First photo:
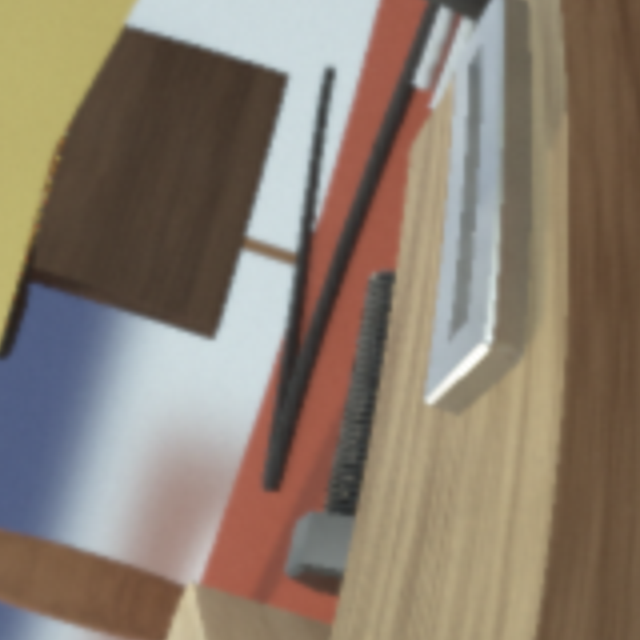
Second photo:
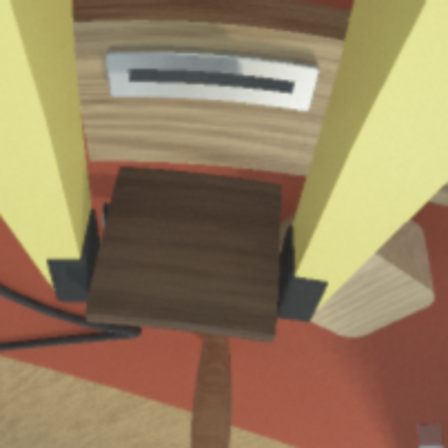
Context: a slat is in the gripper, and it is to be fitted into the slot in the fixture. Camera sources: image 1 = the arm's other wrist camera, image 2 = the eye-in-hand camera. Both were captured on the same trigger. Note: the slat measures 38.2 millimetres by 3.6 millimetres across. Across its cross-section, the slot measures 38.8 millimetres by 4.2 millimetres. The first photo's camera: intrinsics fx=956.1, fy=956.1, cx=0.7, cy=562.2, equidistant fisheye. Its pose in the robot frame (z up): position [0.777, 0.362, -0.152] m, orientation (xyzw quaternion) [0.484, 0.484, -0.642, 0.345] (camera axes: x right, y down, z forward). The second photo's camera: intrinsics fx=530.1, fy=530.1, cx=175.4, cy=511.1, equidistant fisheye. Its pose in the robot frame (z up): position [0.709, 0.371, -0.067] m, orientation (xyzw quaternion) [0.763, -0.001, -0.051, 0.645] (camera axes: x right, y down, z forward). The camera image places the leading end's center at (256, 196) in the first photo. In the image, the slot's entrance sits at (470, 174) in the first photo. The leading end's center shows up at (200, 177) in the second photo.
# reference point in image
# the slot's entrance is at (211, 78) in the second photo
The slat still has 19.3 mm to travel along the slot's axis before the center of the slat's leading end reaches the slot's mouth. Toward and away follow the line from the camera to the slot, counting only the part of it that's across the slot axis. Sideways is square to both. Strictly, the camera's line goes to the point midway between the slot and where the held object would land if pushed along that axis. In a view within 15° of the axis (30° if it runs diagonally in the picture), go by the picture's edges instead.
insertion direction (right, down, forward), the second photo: [0.08, -0.98, 0.16]
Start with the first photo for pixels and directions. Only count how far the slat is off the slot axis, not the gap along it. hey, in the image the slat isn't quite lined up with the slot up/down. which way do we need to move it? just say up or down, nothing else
up
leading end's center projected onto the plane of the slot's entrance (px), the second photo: (204, 128)
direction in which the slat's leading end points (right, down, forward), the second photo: [0.12, -0.98, 0.15]
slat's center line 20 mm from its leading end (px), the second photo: (191, 239)
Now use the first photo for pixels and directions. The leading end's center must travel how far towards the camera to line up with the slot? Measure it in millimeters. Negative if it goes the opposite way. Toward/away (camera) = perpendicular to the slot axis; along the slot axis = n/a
13.4
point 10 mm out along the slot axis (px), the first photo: (381, 140)
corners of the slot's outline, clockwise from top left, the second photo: (127, 68), (295, 81), (292, 94), (128, 82)
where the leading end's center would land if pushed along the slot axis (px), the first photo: (412, 250)
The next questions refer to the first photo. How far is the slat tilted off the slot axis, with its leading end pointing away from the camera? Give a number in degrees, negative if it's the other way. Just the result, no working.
-2
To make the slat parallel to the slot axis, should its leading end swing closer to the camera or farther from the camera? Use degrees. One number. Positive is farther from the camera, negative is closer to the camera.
2
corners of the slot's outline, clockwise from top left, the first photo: (482, 39), (467, 321), (448, 341), (469, 63)
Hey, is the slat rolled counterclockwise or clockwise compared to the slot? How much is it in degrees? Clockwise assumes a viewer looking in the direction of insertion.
1° clockwise
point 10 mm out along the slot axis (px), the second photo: (209, 101)
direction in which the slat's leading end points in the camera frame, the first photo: [0.94, 0.32, -0.09]
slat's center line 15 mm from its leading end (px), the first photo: (131, 156)
